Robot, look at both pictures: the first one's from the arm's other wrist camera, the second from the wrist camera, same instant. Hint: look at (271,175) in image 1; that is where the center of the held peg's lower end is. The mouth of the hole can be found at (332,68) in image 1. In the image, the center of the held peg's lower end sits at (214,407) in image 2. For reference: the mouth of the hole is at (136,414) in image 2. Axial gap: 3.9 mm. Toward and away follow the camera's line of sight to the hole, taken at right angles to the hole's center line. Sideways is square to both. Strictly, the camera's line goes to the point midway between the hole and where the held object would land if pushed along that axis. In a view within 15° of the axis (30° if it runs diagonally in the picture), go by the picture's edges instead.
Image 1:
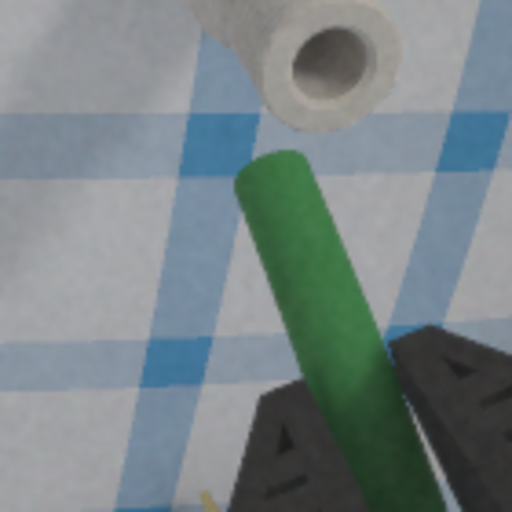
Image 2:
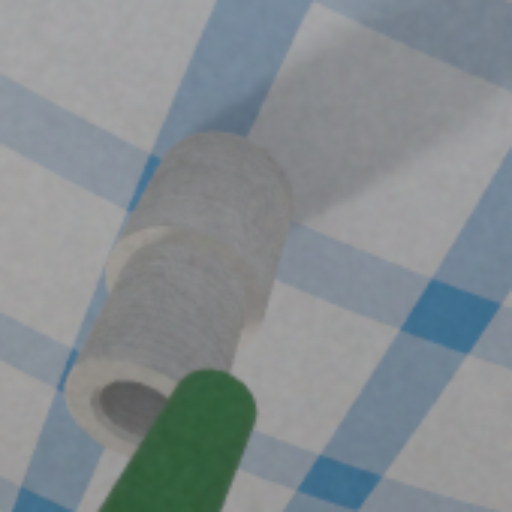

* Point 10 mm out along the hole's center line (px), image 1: (368,120)
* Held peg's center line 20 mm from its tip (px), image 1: (338,348)
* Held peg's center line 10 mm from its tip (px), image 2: (191,453)
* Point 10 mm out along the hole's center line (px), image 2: (109,483)
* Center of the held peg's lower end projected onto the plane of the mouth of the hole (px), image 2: (222,380)
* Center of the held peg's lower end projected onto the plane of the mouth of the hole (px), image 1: (260,154)
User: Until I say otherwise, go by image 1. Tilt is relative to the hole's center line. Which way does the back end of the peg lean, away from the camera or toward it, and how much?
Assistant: Away from the camera, 19 degrees.
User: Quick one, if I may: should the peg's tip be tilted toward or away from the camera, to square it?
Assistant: Away
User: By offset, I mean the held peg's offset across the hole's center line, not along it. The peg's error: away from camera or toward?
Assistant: Away from the camera.
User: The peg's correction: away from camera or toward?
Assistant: Toward the camera.
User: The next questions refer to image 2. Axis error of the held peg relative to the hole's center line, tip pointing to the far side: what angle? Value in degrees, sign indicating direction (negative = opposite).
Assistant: 19
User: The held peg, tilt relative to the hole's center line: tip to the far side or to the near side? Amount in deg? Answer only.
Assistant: 19° to the far side
